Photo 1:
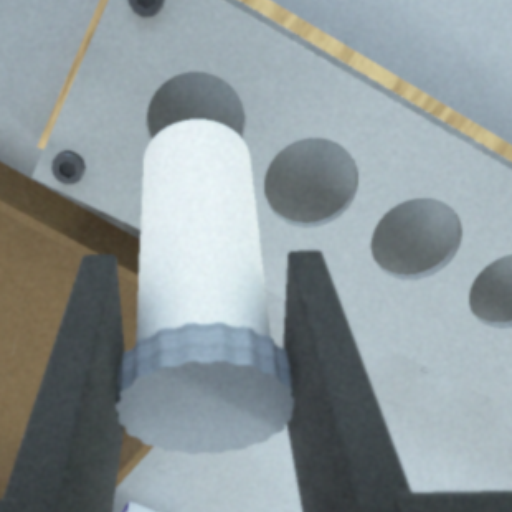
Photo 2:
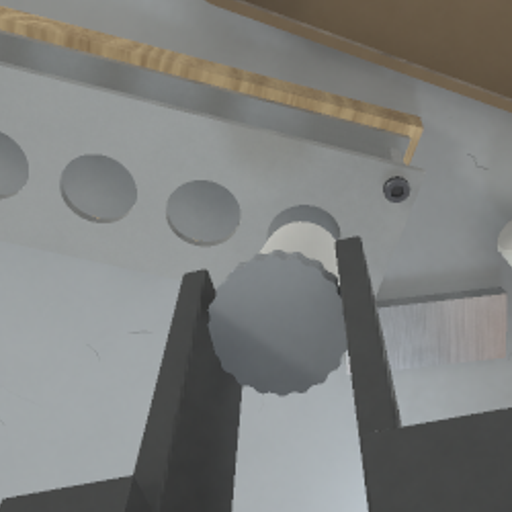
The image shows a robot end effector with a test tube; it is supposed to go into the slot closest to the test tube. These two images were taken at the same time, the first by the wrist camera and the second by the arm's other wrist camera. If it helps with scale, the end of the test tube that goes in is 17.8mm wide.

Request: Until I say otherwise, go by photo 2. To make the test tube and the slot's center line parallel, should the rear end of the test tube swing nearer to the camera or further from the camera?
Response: Further
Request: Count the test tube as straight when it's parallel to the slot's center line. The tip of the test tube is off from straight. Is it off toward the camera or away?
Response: away
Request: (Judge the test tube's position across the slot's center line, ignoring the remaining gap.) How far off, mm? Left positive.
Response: 0.6 mm
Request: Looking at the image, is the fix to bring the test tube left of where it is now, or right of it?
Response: The fix is to bring it right.
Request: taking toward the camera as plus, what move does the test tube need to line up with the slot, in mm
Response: -2.5 mm
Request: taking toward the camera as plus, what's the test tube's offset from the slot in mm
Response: +2.5 mm
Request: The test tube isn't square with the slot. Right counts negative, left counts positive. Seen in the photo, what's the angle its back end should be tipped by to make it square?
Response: -4.8°
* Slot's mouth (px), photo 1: x=195, y=122
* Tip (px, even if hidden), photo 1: x=196, y=160
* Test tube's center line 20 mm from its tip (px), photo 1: x=199, y=245
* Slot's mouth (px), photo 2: x=303, y=237
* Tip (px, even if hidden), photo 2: x=302, y=259
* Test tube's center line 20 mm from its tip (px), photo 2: x=294, y=281
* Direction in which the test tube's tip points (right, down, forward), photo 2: [0.10, -0.16, 0.98]
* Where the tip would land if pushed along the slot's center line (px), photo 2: x=301, y=229
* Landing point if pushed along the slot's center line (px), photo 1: x=196, y=136
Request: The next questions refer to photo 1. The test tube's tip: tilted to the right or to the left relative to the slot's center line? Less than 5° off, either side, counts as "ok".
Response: ok
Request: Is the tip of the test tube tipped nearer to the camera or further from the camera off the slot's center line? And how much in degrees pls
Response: 20.5° nearer
